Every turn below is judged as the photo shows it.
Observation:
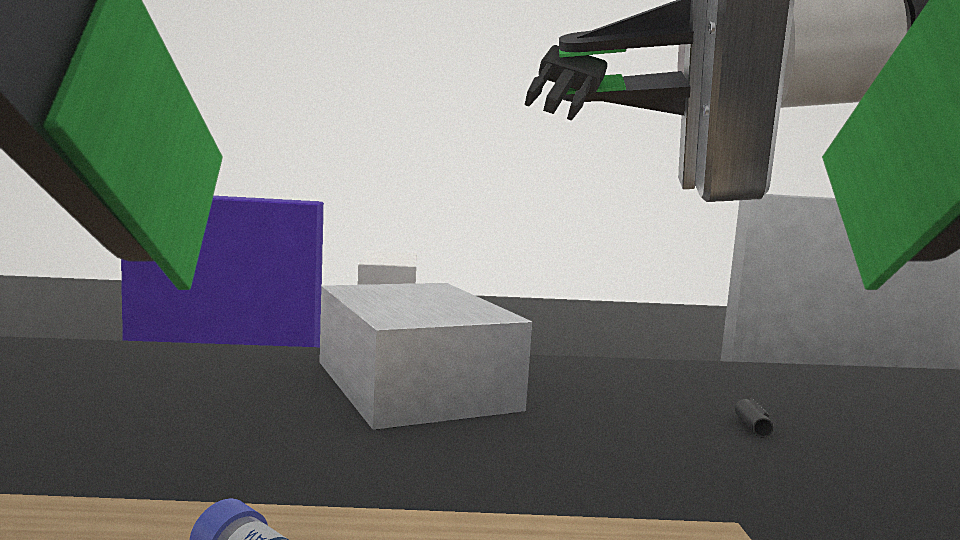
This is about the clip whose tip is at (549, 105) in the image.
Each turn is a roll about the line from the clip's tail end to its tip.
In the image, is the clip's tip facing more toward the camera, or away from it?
toward
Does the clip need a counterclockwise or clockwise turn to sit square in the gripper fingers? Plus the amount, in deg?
18° counterclockwise
